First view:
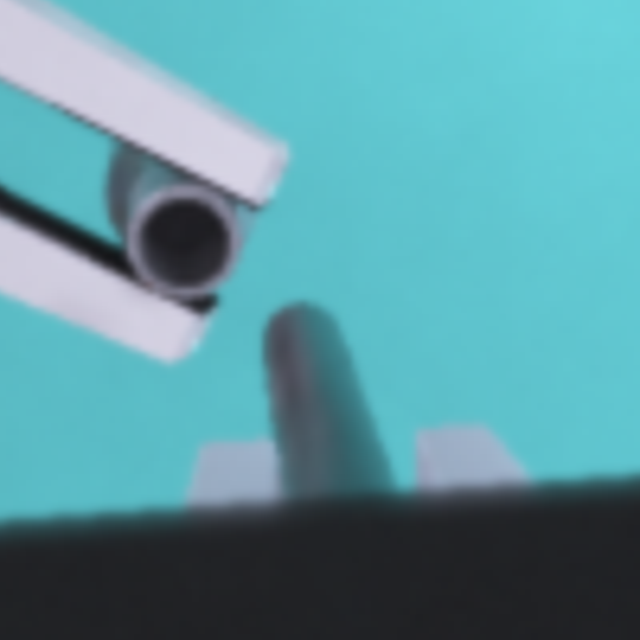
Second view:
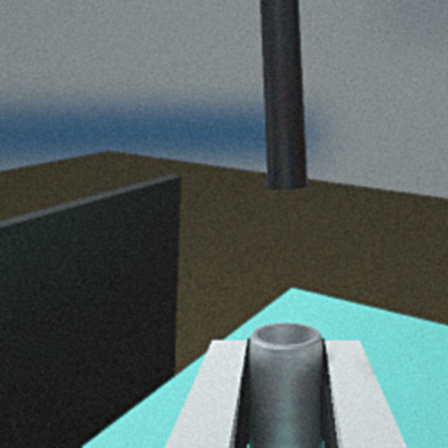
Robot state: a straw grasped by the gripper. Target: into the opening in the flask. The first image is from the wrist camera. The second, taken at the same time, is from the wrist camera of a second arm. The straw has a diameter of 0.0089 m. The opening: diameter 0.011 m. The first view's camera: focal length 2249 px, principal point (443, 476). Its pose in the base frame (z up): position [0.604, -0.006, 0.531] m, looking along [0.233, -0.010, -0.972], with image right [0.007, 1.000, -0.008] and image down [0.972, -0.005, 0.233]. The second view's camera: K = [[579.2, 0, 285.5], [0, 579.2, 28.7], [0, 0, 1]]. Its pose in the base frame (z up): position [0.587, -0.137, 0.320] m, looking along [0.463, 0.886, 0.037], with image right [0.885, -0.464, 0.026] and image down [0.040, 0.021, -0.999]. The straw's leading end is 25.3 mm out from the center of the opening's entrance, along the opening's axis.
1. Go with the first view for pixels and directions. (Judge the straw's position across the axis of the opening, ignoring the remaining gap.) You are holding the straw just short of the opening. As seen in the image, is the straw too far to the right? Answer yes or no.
Yes

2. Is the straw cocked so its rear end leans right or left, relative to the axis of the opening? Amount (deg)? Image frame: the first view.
Left, 1°

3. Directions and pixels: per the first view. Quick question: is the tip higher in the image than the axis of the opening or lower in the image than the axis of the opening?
Lower

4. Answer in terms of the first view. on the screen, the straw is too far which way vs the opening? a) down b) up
a

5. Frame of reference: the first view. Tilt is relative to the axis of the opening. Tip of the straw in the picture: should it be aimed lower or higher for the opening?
higher

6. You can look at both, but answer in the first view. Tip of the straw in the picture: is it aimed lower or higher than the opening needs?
lower
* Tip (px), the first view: (302, 343)
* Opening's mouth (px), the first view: (184, 243)
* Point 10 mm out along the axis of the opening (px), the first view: (185, 258)
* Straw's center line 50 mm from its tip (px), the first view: (322, 428)
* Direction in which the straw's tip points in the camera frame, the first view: [-0.10, -0.21, 0.97]
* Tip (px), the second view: (287, 186)
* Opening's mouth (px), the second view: (285, 333)
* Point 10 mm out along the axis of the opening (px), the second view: (285, 277)
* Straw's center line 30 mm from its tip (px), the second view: (281, 49)
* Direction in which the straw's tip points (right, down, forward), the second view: [0.05, 0.99, -0.12]
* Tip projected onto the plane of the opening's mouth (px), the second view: (287, 309)
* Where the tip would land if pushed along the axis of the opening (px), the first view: (290, 298)

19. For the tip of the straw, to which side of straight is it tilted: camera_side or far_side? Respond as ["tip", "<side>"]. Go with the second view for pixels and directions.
["tip", "far_side"]

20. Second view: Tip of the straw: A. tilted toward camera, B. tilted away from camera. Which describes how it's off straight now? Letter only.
B

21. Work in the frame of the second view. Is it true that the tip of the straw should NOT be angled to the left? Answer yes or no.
no

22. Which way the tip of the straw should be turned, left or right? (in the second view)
It should be turned to the left.
